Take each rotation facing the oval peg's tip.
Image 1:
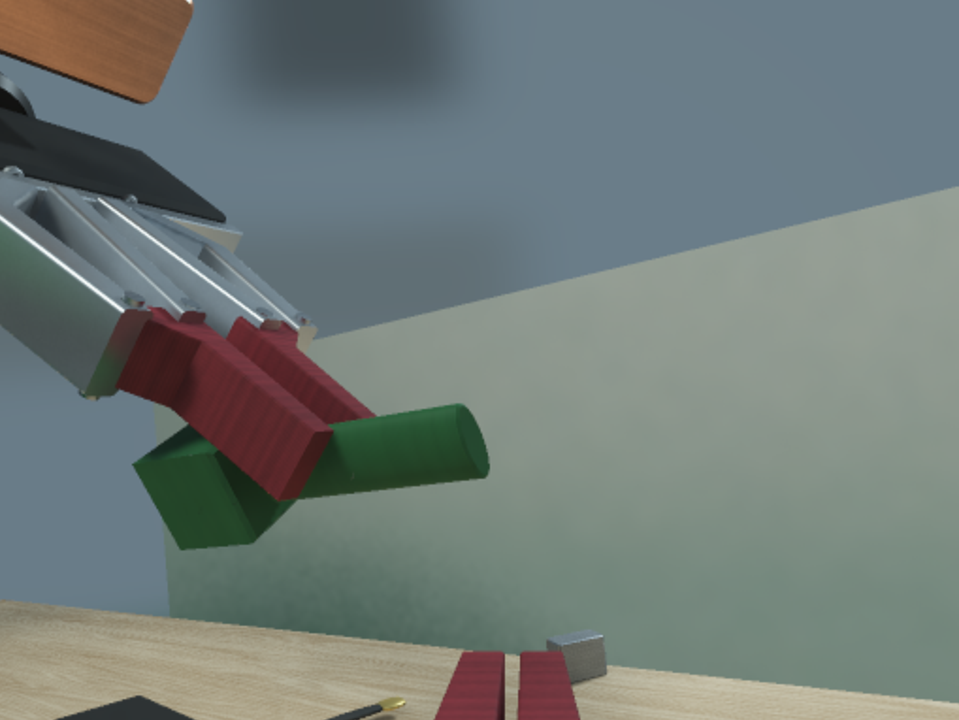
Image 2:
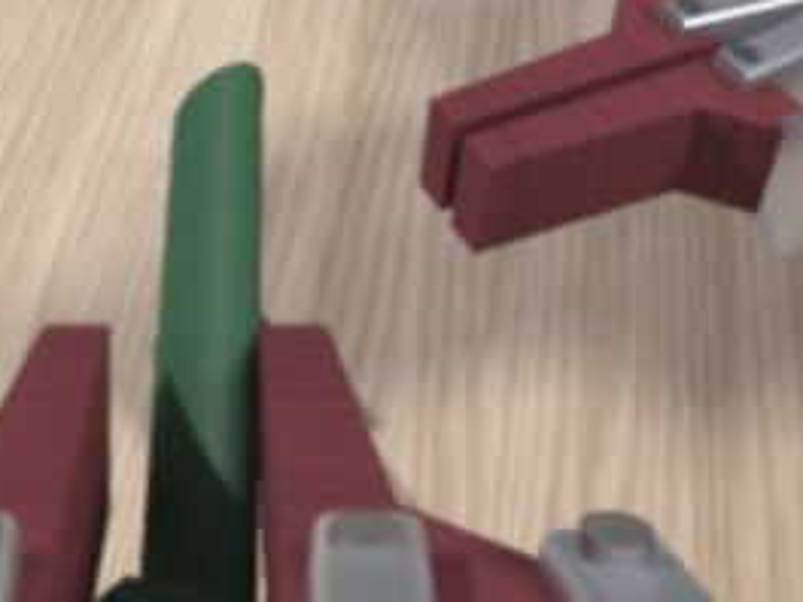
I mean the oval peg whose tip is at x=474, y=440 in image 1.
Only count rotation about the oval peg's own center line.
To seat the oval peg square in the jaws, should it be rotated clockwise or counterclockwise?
clockwise

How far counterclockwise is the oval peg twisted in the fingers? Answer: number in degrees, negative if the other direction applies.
27

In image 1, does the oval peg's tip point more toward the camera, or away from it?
toward
